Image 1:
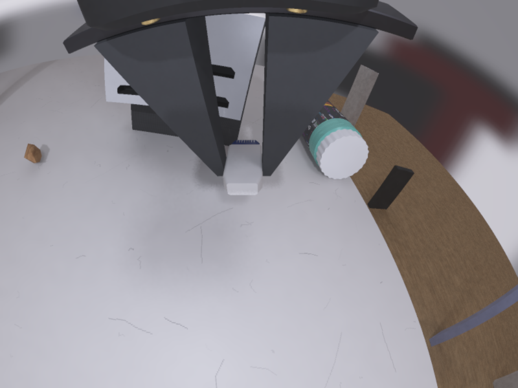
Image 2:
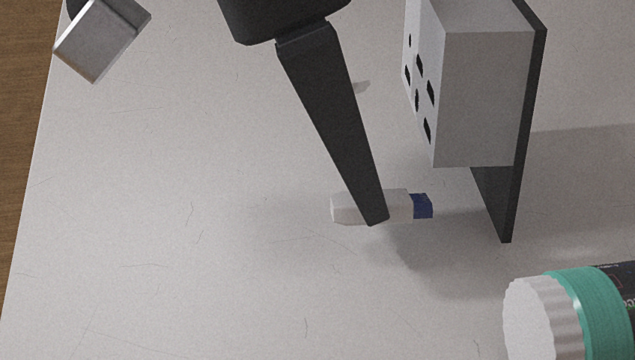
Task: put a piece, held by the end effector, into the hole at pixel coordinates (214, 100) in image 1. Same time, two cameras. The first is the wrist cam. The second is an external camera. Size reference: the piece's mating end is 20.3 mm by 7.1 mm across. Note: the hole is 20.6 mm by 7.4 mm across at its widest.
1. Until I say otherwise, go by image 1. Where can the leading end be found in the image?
[245, 143]

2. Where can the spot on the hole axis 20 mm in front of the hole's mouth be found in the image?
[207, 111]

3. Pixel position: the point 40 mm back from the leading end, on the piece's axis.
[243, 178]

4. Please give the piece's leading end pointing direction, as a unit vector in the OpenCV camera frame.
[0.00, -0.68, 0.73]

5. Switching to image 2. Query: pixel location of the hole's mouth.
[427, 129]

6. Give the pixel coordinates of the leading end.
[428, 204]

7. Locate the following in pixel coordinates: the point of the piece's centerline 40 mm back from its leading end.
[350, 208]

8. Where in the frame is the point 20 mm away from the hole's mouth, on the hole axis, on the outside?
[388, 130]

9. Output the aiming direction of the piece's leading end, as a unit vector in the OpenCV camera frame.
[1.00, -0.05, 0.08]

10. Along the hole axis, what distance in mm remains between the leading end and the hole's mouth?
2.0 mm

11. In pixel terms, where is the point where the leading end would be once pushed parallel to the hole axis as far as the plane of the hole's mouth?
[432, 204]

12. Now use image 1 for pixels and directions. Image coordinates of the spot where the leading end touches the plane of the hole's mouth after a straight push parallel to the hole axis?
[246, 142]

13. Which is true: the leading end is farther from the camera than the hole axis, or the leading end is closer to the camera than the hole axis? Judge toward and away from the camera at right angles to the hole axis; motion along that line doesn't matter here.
farther

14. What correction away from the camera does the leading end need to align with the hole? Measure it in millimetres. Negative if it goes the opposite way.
-24.6

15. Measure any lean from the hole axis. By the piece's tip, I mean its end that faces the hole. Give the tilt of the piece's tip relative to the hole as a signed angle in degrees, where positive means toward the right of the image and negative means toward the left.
-2°

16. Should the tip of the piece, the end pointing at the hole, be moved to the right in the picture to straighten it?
Yes

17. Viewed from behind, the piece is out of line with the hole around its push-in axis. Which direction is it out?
Counterclockwise

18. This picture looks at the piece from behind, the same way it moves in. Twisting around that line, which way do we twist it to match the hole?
Clockwise.

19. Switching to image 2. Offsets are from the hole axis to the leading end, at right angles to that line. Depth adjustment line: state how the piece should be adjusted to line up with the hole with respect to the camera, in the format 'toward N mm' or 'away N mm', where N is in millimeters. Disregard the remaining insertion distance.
away 9.1 mm

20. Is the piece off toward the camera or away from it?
toward
